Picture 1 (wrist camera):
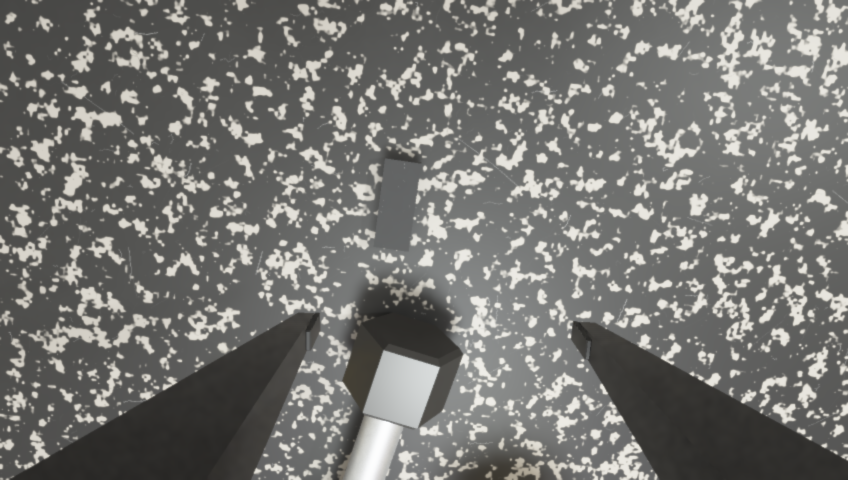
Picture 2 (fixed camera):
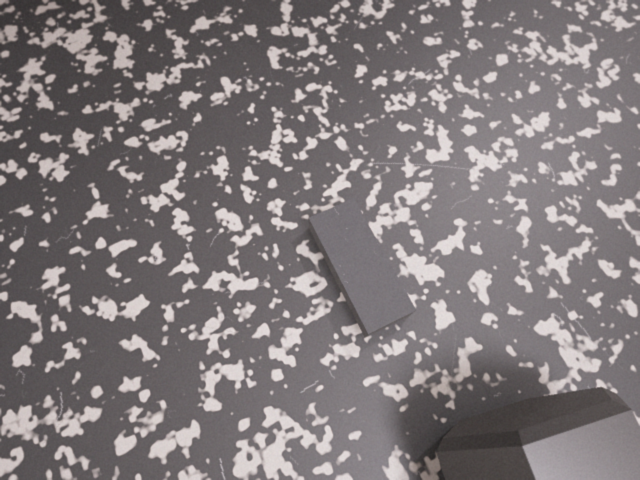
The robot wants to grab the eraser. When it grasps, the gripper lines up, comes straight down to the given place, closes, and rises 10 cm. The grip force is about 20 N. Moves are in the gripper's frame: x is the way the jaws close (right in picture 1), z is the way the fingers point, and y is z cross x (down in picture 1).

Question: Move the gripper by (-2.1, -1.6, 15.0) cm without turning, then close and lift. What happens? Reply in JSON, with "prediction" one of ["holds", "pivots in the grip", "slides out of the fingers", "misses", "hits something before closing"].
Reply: {"prediction": "holds"}

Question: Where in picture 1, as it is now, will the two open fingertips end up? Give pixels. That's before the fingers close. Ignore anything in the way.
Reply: (330, 197) and (465, 202)

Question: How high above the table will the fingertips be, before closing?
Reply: 0.9 cm

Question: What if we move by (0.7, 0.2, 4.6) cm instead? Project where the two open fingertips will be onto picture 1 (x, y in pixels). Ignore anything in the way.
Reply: (358, 283) and (556, 290)

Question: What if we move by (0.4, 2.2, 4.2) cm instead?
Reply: (351, 336) and (548, 342)
